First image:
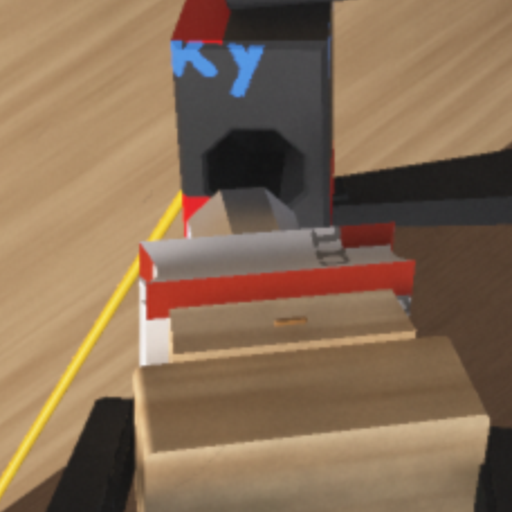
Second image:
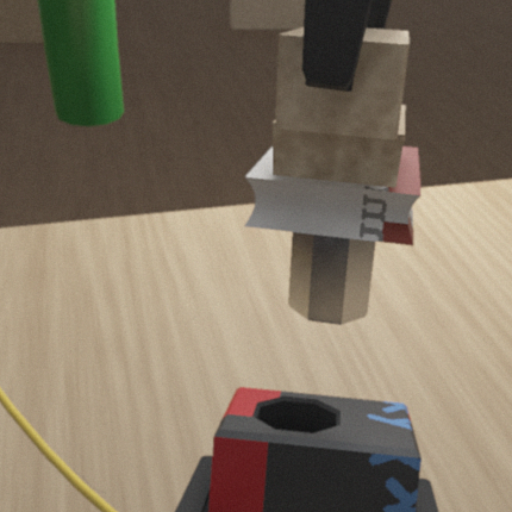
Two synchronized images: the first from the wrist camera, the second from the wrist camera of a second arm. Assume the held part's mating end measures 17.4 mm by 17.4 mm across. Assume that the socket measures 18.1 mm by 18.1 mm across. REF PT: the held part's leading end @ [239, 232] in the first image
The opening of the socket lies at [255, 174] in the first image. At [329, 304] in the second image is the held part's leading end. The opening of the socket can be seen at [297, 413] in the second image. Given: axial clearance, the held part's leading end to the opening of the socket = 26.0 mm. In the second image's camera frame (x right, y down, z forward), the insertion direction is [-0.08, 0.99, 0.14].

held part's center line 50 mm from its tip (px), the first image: [305, 455]
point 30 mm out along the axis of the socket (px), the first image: [238, 272]
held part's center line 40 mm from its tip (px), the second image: [344, 125]
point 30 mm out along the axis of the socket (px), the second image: [308, 285]
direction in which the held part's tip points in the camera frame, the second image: [-0.06, 0.92, 0.39]
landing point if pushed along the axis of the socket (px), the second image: [319, 415]
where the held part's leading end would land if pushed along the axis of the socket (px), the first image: [254, 151]
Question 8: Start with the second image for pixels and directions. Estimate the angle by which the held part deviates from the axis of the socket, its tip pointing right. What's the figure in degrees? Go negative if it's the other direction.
0
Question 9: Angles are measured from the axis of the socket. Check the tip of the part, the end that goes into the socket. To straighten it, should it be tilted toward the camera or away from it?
Toward the camera
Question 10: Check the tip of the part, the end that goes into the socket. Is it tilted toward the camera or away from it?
Away from it
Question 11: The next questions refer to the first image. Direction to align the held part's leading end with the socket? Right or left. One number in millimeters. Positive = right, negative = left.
1
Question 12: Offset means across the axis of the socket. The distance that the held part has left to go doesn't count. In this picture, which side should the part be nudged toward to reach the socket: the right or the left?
It should be nudged toward the right.
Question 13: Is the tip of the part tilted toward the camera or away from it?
away
